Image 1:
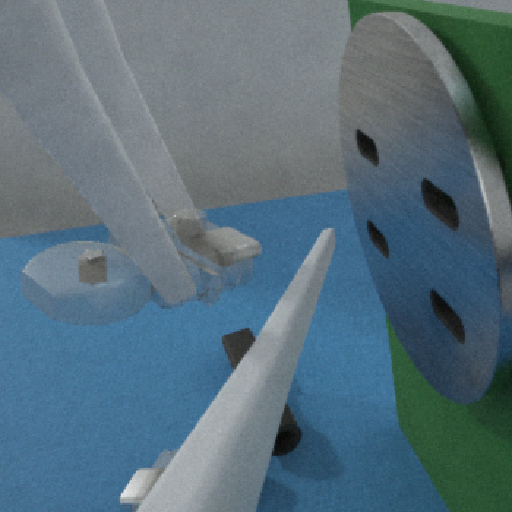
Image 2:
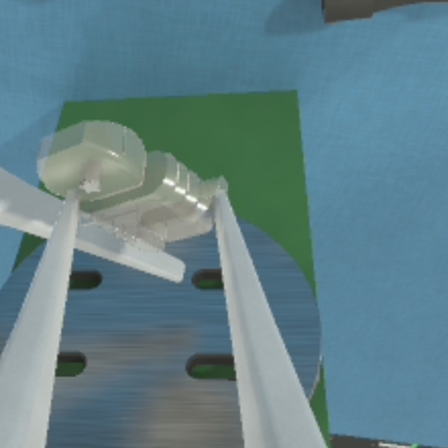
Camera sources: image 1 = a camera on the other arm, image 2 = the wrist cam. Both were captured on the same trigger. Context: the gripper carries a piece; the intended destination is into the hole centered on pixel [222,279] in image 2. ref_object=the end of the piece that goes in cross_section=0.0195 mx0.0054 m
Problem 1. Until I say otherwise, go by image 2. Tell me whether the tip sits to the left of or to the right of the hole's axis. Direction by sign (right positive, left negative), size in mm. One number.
-9.4
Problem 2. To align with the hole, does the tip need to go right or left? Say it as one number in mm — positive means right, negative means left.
9.4
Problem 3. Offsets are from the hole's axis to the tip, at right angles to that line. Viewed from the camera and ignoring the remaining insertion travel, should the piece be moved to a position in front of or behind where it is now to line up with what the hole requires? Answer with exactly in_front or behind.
behind
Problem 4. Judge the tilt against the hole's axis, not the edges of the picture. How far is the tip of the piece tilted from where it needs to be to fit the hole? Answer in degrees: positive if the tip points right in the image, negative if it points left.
+30°
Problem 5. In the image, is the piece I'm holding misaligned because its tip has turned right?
Yes
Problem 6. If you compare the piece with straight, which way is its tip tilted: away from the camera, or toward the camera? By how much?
Away from the camera, 9 degrees
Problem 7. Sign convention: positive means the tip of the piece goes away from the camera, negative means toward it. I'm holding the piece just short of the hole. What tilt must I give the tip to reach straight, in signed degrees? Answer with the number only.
-9
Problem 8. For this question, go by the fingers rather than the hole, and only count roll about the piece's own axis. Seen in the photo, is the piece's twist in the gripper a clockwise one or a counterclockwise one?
It's a clockwise twist.
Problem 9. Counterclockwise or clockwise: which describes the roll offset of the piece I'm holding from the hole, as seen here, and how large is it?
Clockwise, 4°.
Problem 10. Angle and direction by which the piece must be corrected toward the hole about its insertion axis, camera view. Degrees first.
4° counterclockwise
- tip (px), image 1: [243, 241]
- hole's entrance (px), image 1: [377, 239]
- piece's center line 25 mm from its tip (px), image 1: [171, 260]
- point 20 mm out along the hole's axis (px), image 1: [327, 252]
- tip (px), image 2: [188, 230]
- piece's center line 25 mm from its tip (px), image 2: [141, 197]
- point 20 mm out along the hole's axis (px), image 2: [218, 246]
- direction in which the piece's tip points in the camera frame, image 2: [0.60, 0.46, 0.65]
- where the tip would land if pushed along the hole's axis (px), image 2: [201, 314]
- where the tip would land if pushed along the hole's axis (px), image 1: [380, 207]
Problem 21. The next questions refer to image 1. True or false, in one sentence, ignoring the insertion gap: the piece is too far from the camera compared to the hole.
False, it is not too far from the camera.
